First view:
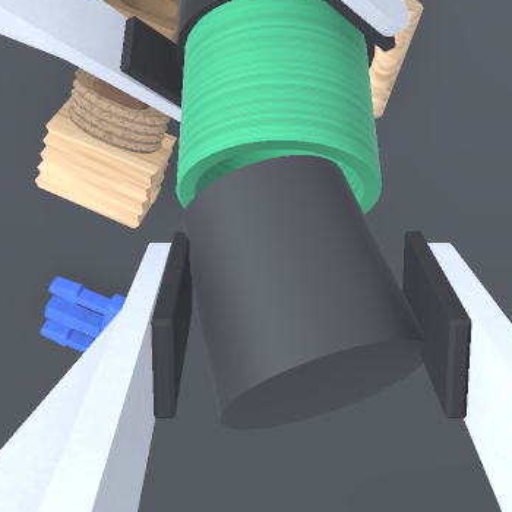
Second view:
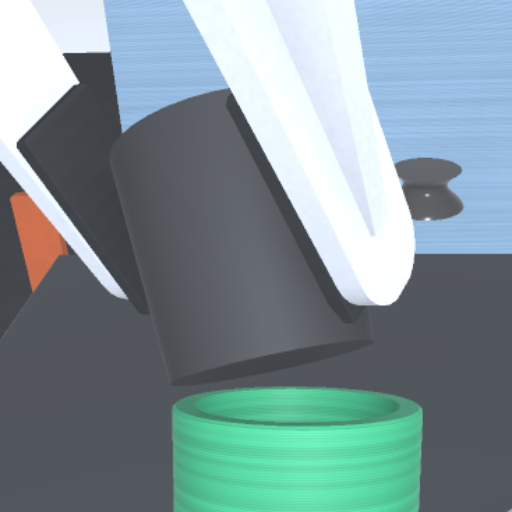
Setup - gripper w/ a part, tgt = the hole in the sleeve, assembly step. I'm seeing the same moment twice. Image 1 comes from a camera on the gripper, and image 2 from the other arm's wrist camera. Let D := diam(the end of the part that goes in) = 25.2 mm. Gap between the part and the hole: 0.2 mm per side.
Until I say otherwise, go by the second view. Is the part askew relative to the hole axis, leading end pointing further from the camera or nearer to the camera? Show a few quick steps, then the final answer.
If it were straight, the part would be seen about 84° from end-on
It's seen about 95° from end-on
Its back end leans 95 - 84 = 11° further from the camera, so its leading end points nearer to the camera
So: Nearer

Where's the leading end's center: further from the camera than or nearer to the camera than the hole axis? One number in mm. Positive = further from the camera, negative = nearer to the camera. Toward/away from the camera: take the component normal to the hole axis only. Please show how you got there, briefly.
The second view: leading end at (271, 364), hole at (296, 403)
The first view: leading end at (263, 203), hole at (278, 194)
Let g be the gap along the axis, d the offset away from the second view's camera, and s the offset to the right in the second view
s ≈ -2.9 mm
In the second view it looks 4.4 mm out along the axis: 0.99 g + 0.16 d = 4.4
In the first view it looks -2.1 mm across the axis (right is positive): 0.59 d - 0.81 s = -2.1
Solving: g = 5.7 mm, d = -7.5 mm
So: -7.5

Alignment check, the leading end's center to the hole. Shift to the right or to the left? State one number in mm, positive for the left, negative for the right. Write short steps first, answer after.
Leading end at (271, 364), hole at (296, 403)
Gap along the axis ≈ 5.7 mm
Pushed straight in, it lands at (271, 413)
Its miss has a component of 24.5 px to the left
Scale that way ≈ 8.34 px/mm
Offset = 24.5 / 8.34 = 2.9 mm
So: -2.9

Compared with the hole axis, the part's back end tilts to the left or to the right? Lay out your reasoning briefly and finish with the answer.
Leading end at (271, 364)
20 mm back along its center line: (235, 193)
If it were straight, that would be at (272, 181)
The difference has a component of 38.2 px to the left
At about 8.94 px/mm, that's 38.2 / 8.94 = 4.3 mm
Its back end leans asin(4.3 / 20) = 12° that way, so its leading end points to the right
So: Left
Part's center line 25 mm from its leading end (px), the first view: (323, 379)
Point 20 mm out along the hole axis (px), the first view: (281, 323)
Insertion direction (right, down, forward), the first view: [0.00, -0.81, 0.59]
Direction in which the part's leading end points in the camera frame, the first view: [-0.28, -0.78, 0.56]
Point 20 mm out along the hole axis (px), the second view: (298, 239)
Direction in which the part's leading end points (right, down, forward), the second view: [0.21, 0.98, -0.02]
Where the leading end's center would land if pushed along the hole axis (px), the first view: (263, 168)

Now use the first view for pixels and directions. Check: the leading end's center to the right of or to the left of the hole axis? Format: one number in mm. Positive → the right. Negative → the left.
-2.2

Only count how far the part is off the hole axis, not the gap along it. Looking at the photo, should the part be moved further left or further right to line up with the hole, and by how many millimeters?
Further right, 2.2 mm
